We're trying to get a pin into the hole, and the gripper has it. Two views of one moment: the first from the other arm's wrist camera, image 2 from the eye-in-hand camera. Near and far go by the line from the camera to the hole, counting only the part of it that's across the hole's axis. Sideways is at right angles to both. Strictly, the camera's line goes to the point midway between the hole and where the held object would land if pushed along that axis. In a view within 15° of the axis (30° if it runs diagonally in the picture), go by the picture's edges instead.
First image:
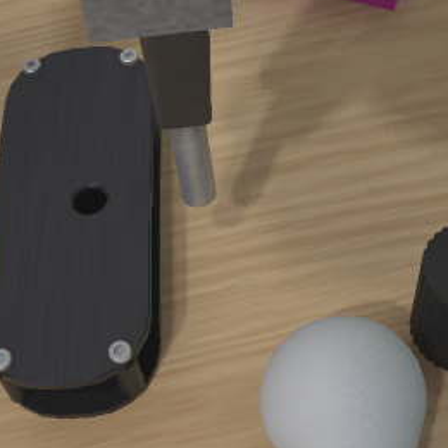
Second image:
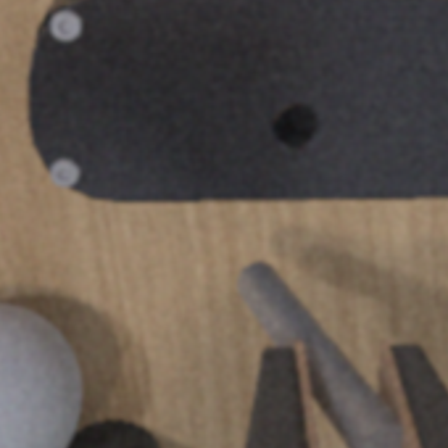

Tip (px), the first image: [199, 194]
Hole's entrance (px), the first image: [89, 198]
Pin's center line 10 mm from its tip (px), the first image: [192, 156]
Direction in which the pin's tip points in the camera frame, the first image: [0.04, 0.61, 0.79]
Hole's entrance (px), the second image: [296, 127]
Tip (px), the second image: [256, 281]
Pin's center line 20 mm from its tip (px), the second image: [308, 348]
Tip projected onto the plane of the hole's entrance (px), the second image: [249, 261]
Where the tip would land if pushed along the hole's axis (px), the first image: [202, 214]
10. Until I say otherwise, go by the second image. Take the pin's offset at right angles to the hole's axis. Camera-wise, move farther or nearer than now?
Nearer
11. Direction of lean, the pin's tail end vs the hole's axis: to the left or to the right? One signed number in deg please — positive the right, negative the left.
9
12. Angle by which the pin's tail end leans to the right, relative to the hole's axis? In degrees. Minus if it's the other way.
9
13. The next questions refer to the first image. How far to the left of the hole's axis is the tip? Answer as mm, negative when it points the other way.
-21.2
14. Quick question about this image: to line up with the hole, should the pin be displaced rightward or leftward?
It should be displaced leftward.
